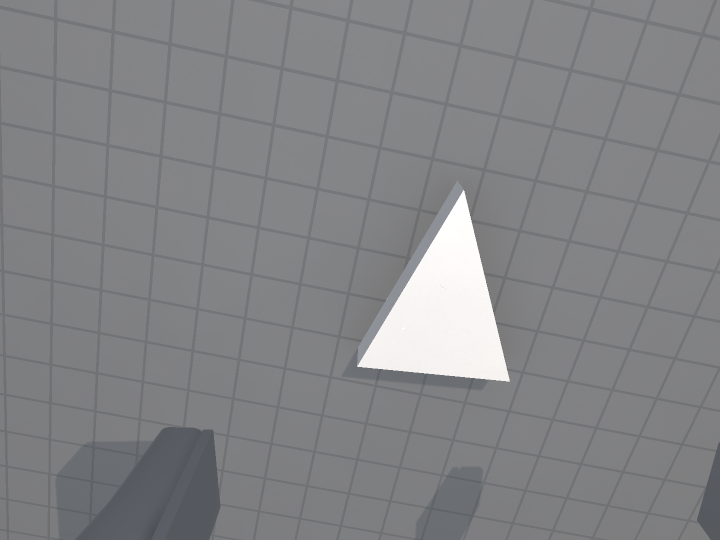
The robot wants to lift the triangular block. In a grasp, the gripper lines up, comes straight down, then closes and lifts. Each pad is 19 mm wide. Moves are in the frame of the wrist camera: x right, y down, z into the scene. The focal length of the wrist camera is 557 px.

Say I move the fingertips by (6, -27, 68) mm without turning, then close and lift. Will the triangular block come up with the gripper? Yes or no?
Yes
